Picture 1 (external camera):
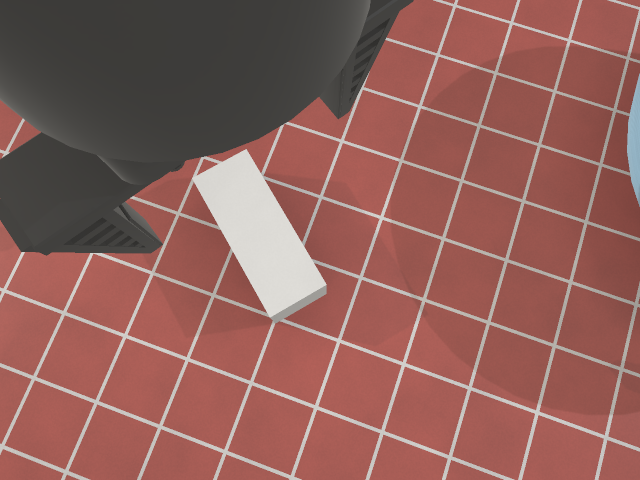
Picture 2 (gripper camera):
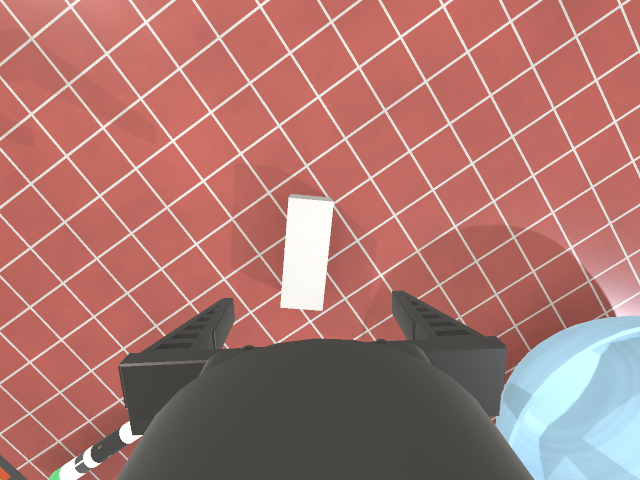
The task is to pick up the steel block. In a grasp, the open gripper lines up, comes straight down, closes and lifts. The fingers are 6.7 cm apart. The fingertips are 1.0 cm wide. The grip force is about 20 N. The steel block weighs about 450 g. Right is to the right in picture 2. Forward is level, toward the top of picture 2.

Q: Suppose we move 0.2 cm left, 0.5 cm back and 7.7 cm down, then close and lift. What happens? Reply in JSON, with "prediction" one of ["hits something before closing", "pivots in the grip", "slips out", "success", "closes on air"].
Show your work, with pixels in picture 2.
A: Open fingertips: (256, 267) and (359, 263)
Their height above the table: 2.6 cm
Way in: clear.
The fingers overlap it by 0.3 cm from their tips.
Width at the pads: 2.8 cm
Once gripped, the pads press on it about 5° from head-on.
Weight: about 450 g
Center of mass: (306, 250), 0.7 cm horizontally from the middle of where it's gripped
The pads can hold that.
Answer: {"prediction": "success"}

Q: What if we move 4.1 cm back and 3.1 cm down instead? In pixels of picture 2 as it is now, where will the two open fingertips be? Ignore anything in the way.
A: (250, 355) and (374, 349)

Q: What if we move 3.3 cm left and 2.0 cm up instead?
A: (131, 332) and (316, 324)

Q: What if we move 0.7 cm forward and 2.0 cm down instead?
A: (242, 278) and (382, 272)

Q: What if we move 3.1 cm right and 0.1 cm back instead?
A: (308, 309) and (463, 302)

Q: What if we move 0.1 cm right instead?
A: (235, 309) and (393, 302)

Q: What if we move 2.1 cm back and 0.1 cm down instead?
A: (237, 353) and (389, 346)

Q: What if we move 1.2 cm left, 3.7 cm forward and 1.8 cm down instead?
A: (211, 215) and (359, 209)

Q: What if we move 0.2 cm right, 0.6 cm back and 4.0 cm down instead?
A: (255, 289) and (378, 284)
